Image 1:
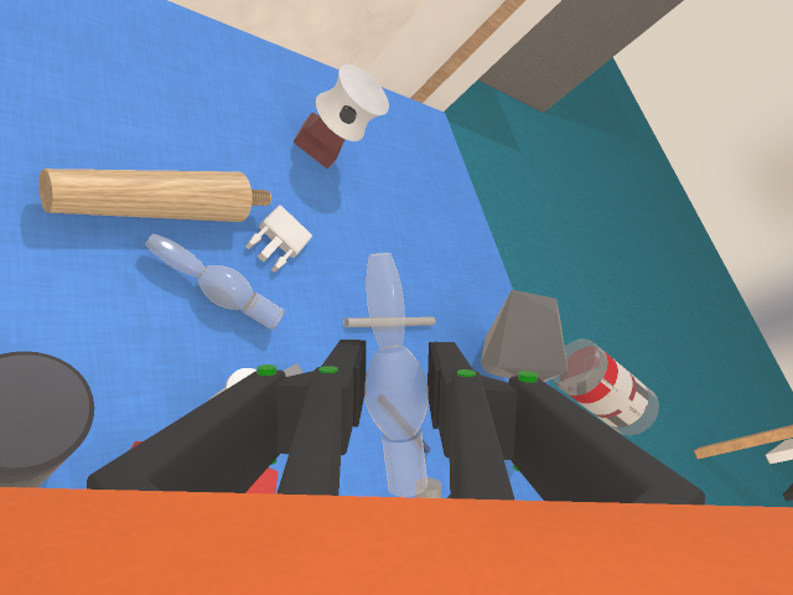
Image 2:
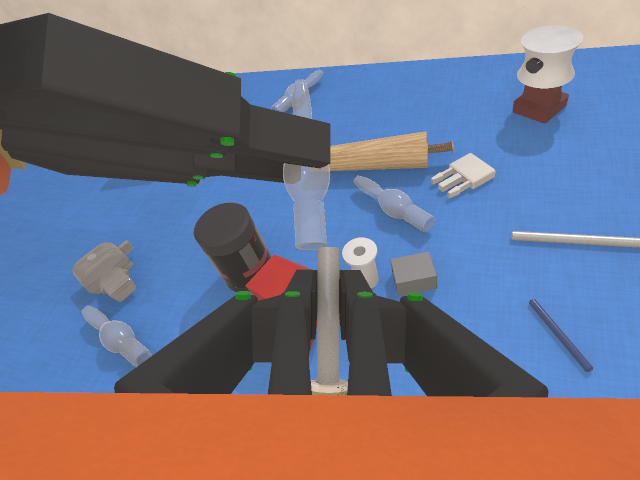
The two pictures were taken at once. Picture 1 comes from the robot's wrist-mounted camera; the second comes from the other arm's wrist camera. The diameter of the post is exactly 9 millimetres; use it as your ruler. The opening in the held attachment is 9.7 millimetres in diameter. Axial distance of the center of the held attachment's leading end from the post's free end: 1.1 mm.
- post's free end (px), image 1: [428, 483]
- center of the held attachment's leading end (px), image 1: [408, 486]
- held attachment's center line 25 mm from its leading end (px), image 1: [399, 417]
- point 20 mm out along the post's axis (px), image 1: [430, 429]
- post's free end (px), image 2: [328, 248]
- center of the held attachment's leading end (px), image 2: [311, 246]
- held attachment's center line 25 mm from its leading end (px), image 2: [307, 192]
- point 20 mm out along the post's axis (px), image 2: [328, 201]
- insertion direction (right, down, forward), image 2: [-0.01, 0.99, -0.13]
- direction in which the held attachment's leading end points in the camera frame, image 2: [0.07, 0.97, -0.25]
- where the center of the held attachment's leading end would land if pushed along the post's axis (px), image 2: [311, 249]
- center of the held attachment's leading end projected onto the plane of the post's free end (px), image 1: [408, 489]

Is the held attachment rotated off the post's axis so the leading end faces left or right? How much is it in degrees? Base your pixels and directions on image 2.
4° right

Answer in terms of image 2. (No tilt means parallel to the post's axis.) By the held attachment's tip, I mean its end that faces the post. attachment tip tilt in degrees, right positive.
4

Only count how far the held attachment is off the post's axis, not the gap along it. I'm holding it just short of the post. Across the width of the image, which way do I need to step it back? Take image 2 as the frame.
To the right.

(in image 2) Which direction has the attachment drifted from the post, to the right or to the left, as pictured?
It has drifted to the left.

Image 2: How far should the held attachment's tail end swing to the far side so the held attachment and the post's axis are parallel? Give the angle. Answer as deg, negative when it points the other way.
-7

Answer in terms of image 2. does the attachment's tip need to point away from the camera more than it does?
yes

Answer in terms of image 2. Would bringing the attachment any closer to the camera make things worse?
No

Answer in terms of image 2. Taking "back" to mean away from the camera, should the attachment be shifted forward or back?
forward

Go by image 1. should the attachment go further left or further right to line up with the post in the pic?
further right

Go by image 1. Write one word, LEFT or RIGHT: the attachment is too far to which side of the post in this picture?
LEFT
